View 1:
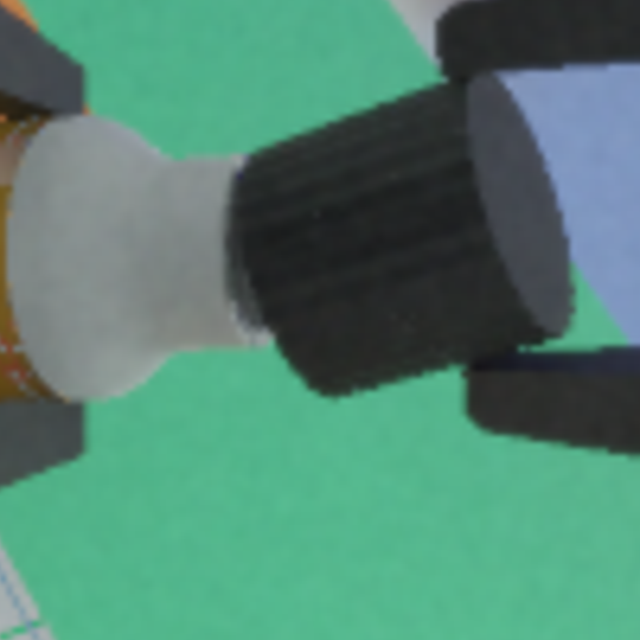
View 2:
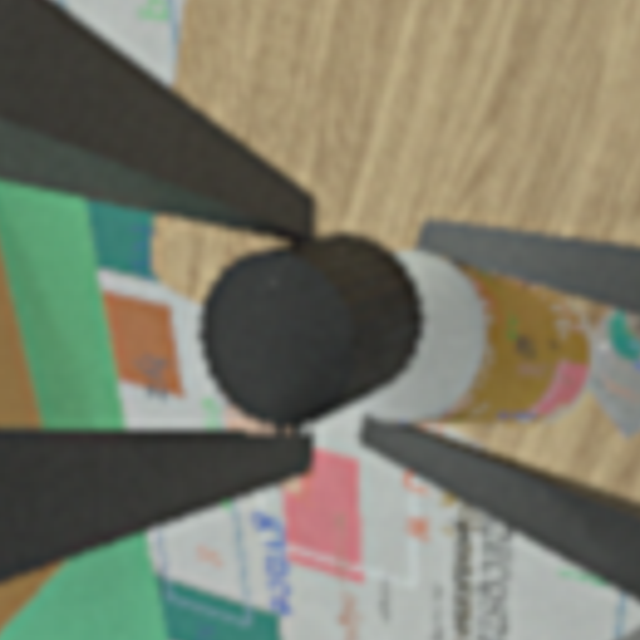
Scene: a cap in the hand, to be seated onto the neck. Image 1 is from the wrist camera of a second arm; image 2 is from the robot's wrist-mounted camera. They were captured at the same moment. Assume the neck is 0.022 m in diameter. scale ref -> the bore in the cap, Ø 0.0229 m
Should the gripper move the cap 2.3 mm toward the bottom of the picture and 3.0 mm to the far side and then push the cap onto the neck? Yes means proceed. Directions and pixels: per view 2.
No. Tilt the cap's rear end 14.7 degrees toward the top of the picture and 3.4 degrees to the far side, pivoting on its leading end. Then make that move, and push it straight on.
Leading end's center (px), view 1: x=303, y=272
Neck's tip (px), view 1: x=260, y=251
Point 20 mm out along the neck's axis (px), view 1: x=436, y=244
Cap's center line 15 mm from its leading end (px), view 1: x=430, y=232
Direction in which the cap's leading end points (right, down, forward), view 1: [-0.83, 0.25, 0.50]
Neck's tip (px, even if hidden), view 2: x=348, y=327
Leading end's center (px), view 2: x=349, y=314
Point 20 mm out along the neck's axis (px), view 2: x=289, y=317
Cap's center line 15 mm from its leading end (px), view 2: x=306, y=329
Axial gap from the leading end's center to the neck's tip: 5.9 mm
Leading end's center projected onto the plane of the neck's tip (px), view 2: x=365, y=317
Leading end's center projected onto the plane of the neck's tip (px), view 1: x=252, y=274
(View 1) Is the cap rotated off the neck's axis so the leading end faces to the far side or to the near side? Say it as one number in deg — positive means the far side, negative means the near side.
4.1
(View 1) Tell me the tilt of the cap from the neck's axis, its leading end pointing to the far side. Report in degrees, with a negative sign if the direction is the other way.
4.1
